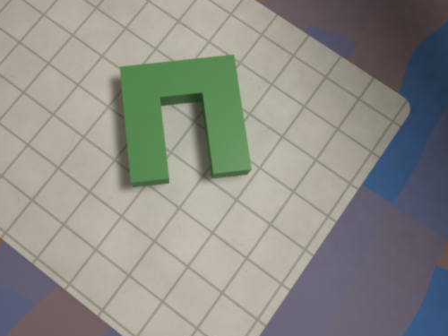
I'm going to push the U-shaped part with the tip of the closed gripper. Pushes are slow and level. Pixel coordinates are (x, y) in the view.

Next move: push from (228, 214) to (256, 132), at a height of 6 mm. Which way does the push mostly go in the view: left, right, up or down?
up

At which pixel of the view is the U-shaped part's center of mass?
(182, 114)

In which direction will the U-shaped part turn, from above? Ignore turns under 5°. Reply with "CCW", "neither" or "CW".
CCW
